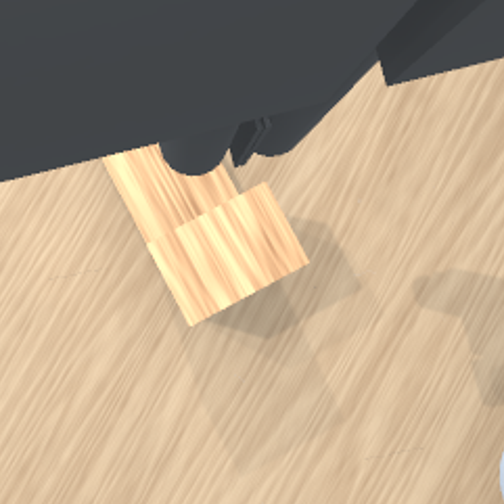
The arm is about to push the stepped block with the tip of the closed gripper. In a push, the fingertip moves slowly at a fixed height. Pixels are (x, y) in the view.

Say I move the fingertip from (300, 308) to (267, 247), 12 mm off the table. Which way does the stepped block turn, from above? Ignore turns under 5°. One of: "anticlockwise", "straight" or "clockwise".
anticlockwise
